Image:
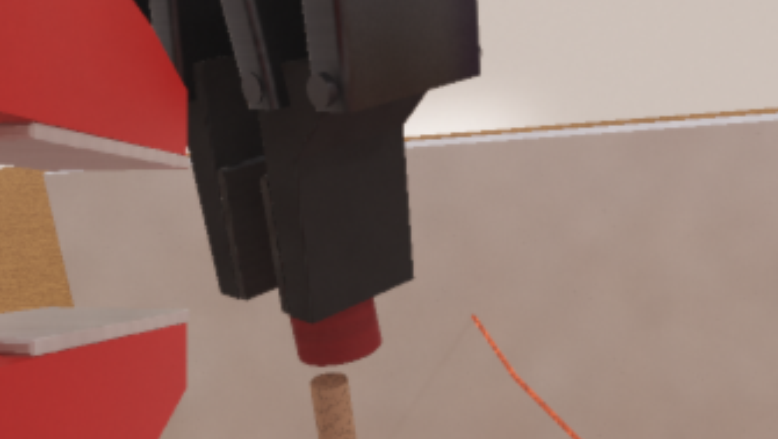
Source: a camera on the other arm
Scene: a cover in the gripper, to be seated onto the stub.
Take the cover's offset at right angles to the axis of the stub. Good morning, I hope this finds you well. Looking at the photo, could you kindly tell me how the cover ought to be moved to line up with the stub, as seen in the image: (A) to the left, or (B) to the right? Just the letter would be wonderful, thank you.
A

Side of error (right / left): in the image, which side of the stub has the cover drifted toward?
Right

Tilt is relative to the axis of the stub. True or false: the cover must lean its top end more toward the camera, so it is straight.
True

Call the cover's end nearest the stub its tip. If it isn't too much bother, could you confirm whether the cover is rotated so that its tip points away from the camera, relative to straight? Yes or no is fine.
No

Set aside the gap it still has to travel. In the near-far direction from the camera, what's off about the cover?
It's too far from the camera.

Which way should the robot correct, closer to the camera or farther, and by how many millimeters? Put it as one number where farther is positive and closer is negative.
-2.2 mm

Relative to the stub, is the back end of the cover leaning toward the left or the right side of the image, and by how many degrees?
Toward the left side, 3 degrees
